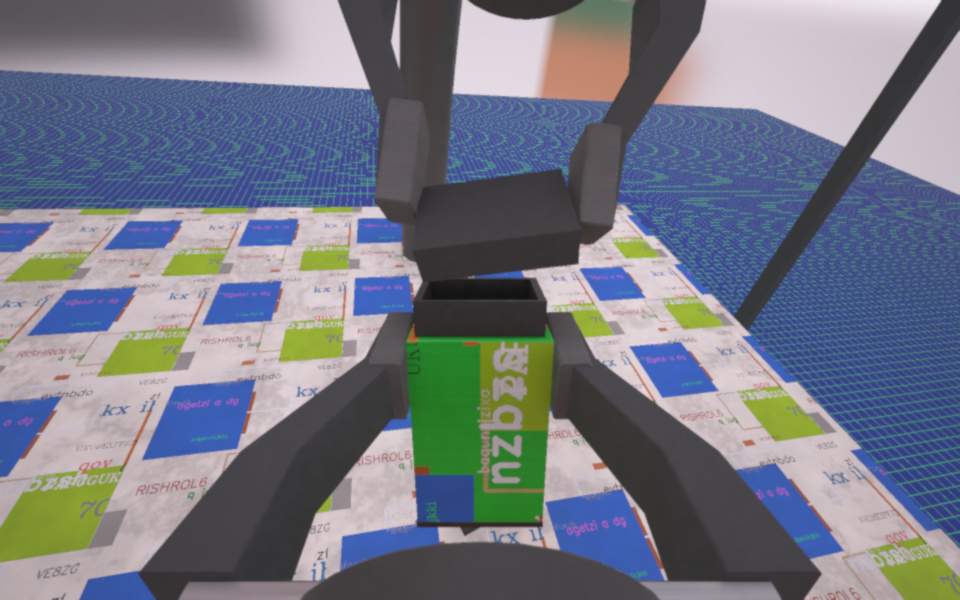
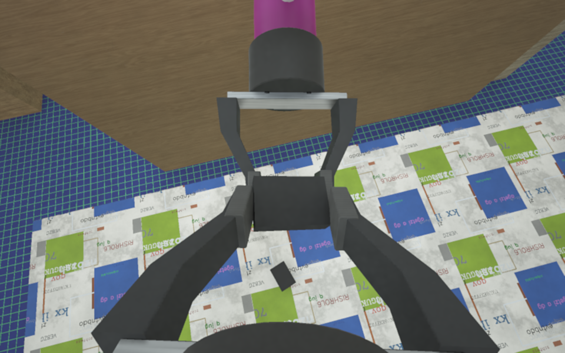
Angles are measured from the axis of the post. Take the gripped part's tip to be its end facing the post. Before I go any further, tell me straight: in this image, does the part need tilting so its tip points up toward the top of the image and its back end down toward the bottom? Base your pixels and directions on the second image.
Yes
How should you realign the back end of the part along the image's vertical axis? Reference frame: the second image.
Tilt it down
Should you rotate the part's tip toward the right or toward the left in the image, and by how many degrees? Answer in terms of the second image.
Toward the right, 7°
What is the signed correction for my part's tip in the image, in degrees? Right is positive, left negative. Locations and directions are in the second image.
7°
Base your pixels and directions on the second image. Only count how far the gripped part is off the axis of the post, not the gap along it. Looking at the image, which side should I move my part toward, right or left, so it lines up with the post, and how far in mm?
Right, 5 mm
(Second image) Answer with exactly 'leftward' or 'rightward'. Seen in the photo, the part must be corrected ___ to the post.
rightward
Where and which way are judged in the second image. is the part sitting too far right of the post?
no
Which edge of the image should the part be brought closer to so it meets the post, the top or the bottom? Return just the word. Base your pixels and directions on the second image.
bottom
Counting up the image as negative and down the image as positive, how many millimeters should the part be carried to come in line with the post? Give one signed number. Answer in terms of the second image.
+3 mm
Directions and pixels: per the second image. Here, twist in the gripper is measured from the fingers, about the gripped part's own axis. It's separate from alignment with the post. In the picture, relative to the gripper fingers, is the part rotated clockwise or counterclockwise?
It's rotated counterclockwise.
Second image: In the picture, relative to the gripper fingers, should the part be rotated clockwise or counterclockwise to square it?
It should be rotated clockwise.
